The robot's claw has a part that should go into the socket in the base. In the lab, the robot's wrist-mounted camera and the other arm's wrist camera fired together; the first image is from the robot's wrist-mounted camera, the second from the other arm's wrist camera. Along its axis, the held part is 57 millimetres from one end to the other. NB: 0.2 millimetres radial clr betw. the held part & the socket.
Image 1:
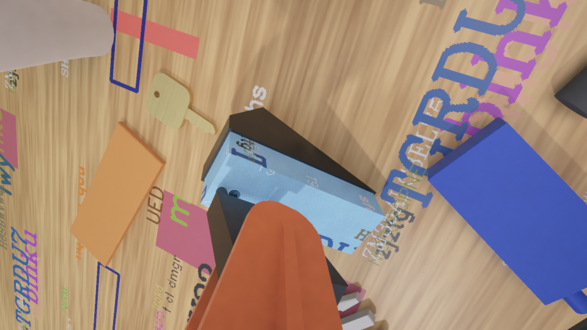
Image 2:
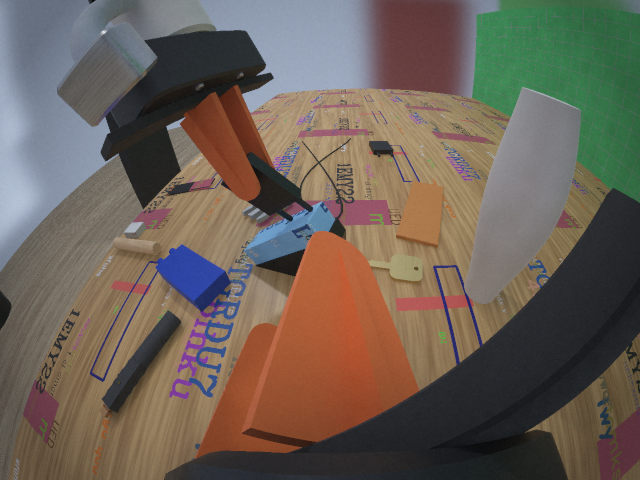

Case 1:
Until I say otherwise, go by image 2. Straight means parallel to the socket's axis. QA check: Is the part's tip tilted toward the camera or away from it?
The tip is tilted 15° away from the camera.
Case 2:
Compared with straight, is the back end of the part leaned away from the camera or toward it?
Toward the camera
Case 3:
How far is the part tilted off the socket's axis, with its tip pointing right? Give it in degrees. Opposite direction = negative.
15
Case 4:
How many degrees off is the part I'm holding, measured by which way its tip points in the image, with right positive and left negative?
15°
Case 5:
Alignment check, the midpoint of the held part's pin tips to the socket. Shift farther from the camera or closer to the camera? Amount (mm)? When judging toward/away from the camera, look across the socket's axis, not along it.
farther, 3.8 mm
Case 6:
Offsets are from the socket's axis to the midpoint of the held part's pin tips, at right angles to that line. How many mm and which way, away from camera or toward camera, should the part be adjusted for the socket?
3.8 mm away from the camera.
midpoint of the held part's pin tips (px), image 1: (245, 199)
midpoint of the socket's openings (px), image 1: (257, 203)
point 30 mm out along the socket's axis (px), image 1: (260, 262)
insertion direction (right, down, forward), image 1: [-0.13, -0.55, 0.82]
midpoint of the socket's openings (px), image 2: (296, 218)
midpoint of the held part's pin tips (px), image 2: (301, 214)
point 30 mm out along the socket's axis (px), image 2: (270, 185)
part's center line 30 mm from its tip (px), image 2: (268, 191)
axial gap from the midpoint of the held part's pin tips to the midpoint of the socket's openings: 0.9 mm
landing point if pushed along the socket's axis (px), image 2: (302, 215)
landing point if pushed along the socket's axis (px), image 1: (245, 198)
